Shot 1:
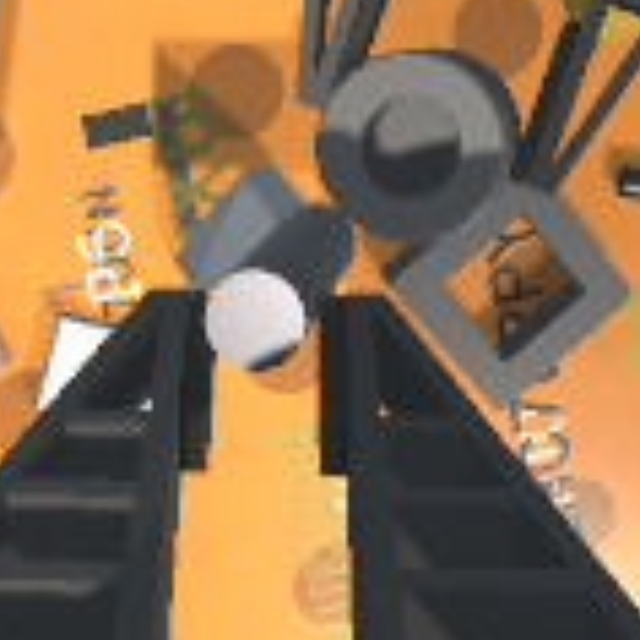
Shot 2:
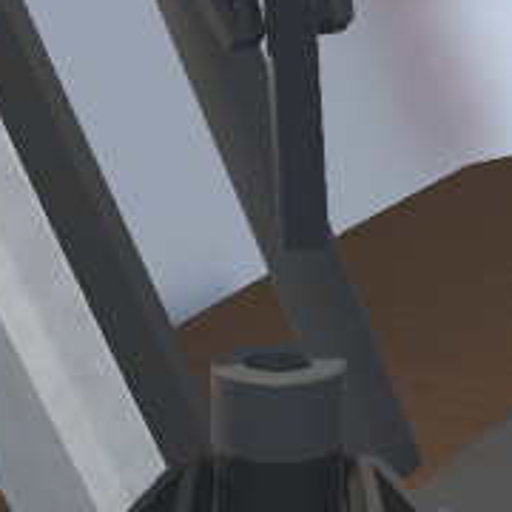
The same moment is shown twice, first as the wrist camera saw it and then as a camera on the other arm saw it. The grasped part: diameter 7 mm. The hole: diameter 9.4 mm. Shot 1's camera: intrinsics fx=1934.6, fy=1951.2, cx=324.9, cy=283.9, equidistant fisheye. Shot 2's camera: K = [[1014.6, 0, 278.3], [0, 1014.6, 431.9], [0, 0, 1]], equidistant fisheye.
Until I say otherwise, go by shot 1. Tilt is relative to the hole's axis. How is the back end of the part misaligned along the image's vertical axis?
Tilted down
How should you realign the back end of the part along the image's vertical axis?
Tilt it up
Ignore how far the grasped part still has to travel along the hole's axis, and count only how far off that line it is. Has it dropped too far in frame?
Yes
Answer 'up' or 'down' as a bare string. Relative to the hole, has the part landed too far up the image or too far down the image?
down
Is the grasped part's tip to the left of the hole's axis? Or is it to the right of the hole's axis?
Left
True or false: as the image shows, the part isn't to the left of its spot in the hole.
False
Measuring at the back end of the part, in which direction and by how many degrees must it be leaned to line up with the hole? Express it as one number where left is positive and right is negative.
+3°
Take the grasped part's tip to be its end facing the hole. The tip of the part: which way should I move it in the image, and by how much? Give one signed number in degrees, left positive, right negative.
-3°
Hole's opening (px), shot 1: (409, 147)
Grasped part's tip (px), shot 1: (316, 242)
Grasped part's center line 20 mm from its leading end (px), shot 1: (288, 279)
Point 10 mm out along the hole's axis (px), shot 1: (395, 154)
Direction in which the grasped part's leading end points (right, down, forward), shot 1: [0.11, -0.16, 0.98]
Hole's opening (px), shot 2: (278, 361)
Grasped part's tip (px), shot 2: (304, 246)
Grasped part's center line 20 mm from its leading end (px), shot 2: (295, 101)
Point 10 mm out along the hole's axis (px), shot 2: (278, 287)
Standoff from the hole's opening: 0.0140 m
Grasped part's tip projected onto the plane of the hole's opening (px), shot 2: (304, 343)
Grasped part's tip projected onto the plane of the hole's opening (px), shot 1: (341, 226)
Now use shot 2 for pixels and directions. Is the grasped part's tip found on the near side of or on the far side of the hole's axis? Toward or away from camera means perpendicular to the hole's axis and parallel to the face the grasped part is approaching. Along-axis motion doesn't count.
Far side
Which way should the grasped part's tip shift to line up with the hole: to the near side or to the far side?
Near side
